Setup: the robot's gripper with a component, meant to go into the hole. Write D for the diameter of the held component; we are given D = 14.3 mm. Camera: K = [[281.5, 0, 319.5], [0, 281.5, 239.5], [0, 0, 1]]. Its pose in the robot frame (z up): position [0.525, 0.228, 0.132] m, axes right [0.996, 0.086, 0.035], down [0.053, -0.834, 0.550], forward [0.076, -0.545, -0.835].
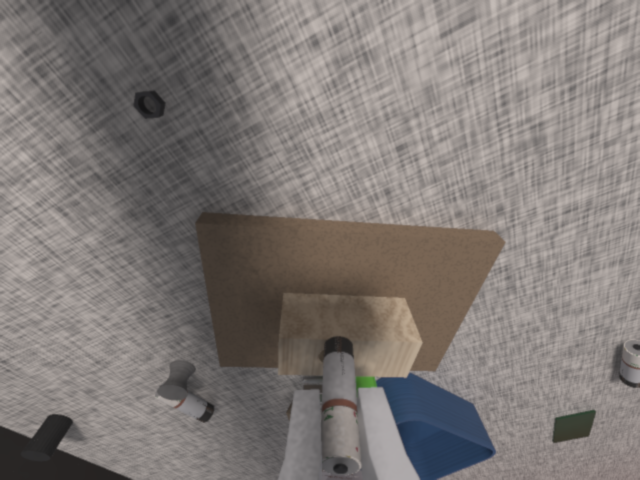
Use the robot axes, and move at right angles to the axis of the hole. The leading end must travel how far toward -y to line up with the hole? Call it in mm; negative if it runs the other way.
12.2
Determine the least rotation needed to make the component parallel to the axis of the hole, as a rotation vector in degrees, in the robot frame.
[3, 5, 0]
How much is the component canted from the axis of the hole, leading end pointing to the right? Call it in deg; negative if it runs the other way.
4
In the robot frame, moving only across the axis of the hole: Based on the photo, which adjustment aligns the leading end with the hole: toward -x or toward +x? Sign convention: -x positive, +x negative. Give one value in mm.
1.4
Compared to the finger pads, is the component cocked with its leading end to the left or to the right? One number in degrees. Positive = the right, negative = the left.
4
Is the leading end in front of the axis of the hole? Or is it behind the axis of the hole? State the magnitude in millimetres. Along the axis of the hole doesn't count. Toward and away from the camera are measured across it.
11.8 mm in front
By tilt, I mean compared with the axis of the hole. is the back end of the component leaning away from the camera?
no
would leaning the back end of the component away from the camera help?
yes
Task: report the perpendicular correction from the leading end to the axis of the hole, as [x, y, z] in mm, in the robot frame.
[-1.4, -12.2, 0.0]
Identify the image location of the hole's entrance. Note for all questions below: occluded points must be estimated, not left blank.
(332, 357)
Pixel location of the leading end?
(338, 345)
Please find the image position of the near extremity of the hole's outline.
(331, 348)
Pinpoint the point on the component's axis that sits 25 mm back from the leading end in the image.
(339, 394)
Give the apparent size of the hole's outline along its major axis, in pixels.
28
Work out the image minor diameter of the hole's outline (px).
17
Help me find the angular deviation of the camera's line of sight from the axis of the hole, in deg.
56
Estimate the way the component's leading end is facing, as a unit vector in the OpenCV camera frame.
[0.04, -0.50, 0.87]
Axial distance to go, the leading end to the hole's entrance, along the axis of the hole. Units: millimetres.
1.7 mm
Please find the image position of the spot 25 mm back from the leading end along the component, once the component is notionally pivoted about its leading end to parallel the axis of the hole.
(343, 397)
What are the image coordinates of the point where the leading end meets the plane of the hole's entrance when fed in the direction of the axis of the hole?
(338, 342)
